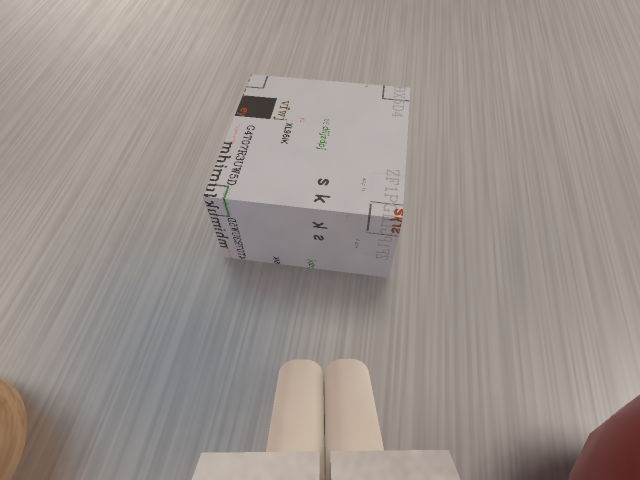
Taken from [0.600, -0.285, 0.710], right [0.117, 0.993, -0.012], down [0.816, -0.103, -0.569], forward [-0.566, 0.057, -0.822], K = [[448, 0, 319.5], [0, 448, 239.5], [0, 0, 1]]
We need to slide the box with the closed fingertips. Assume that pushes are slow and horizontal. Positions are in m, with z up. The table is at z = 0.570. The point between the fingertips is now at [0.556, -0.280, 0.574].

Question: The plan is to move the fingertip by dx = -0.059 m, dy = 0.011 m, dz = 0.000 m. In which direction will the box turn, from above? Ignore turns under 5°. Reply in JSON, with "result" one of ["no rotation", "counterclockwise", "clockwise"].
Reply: {"result": "counterclockwise"}

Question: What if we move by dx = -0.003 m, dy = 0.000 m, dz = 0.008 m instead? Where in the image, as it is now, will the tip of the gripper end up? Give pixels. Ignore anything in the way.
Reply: [322, 355]
